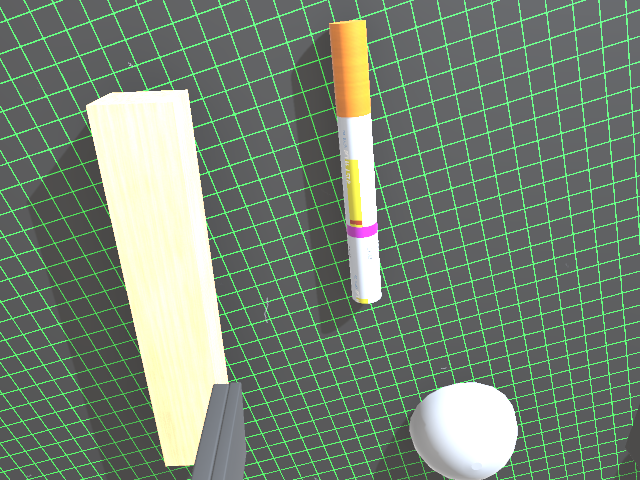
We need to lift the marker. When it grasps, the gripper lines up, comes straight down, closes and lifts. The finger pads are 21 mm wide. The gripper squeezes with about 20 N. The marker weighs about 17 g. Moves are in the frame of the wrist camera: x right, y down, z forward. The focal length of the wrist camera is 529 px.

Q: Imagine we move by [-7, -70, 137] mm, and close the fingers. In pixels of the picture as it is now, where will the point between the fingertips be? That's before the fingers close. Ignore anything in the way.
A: [361, 175]

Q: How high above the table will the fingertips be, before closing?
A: 14 mm

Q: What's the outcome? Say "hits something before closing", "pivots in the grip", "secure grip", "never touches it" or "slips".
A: slips

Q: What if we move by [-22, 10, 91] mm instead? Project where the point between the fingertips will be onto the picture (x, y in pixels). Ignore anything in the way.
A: [331, 365]

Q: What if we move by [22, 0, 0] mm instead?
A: [537, 415]
